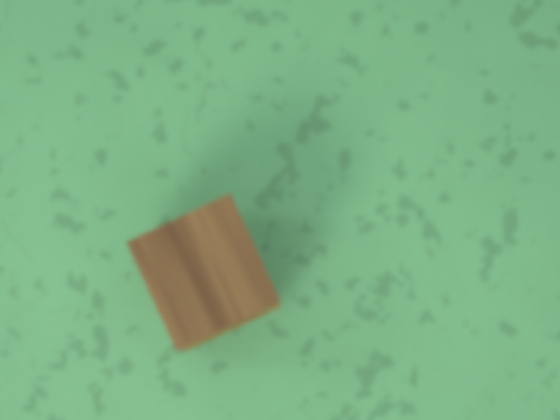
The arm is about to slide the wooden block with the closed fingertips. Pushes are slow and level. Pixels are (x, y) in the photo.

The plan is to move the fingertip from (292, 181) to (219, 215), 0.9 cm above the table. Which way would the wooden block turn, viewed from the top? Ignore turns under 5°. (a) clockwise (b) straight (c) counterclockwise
c
